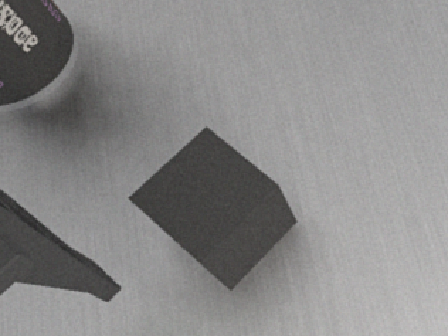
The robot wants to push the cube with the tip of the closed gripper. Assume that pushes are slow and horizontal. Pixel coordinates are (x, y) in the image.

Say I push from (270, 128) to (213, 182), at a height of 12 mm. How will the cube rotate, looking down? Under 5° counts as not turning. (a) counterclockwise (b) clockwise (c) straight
a
